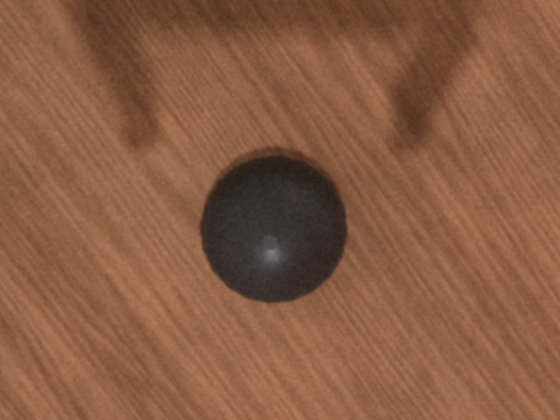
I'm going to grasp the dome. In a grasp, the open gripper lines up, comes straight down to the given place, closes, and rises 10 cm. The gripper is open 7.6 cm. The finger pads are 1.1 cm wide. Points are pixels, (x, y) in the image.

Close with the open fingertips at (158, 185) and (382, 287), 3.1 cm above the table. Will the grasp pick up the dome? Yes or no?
No
